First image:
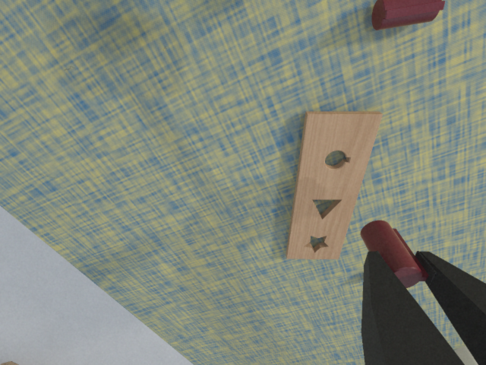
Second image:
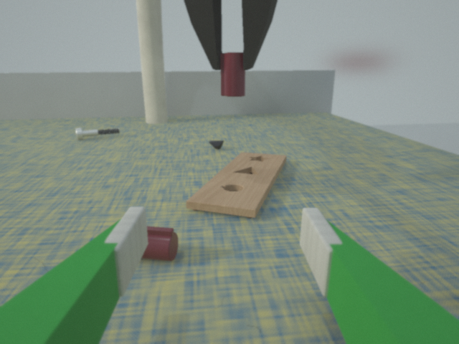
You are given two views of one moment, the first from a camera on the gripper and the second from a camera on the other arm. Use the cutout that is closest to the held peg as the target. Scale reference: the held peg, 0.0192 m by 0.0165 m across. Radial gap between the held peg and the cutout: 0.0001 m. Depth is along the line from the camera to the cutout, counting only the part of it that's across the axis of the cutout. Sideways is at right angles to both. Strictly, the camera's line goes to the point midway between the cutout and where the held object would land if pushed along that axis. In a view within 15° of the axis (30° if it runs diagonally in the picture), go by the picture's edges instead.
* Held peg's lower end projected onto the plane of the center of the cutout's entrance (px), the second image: x=235, y=186
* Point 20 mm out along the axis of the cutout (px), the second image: x=233, y=165
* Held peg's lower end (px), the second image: x=234, y=96
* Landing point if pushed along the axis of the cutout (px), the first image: x=334, y=164
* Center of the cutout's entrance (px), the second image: x=233, y=187
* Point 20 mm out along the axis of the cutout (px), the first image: x=343, y=173
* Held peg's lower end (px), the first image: x=374, y=230
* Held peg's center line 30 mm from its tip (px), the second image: x=234, y=55
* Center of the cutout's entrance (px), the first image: x=335, y=160
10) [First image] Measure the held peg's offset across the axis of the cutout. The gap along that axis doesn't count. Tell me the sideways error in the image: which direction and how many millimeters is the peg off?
Left, 2.4 mm
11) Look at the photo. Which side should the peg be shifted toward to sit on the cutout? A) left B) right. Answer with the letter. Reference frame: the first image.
B
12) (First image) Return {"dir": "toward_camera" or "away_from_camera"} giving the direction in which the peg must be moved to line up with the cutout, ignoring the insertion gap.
{"dir": "toward_camera"}
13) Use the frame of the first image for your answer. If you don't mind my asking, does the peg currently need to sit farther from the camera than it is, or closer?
closer
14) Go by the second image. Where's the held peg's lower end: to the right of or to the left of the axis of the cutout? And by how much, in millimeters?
Right, 1.2 mm
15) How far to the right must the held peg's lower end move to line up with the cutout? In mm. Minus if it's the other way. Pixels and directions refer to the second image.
-1.2
